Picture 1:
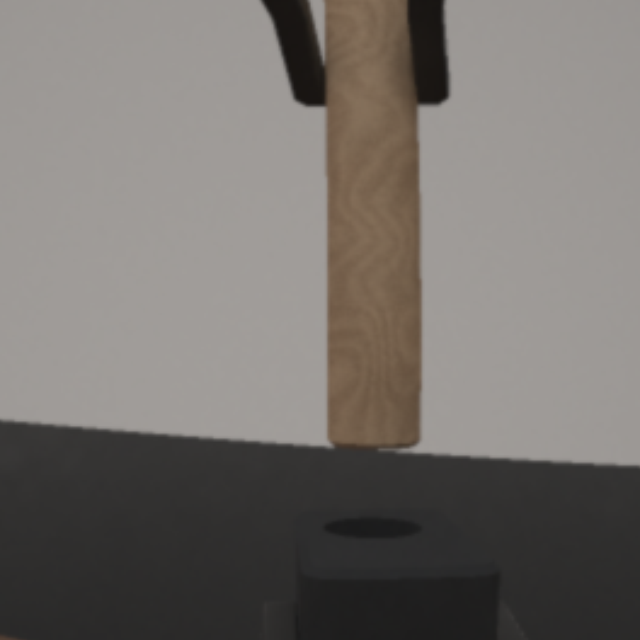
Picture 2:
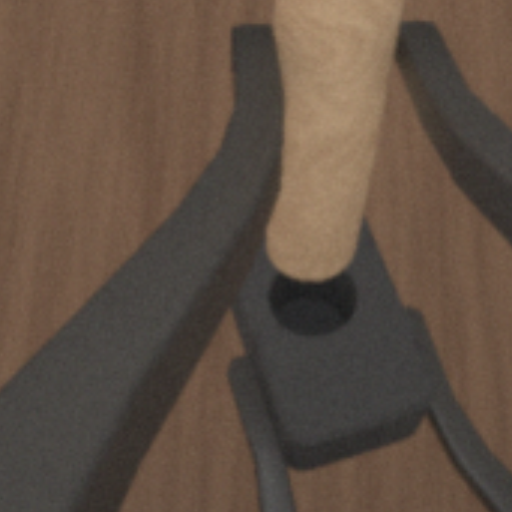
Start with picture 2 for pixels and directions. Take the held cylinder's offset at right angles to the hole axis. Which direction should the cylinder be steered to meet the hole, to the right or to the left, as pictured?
It should be steered to the right.
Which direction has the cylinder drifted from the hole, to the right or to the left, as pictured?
It has drifted to the left.
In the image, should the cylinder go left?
No
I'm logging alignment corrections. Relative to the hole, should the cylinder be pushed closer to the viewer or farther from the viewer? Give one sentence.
It should be pushed closer to the viewer.
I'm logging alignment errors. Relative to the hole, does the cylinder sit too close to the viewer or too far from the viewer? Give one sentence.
It sits too far from the viewer.
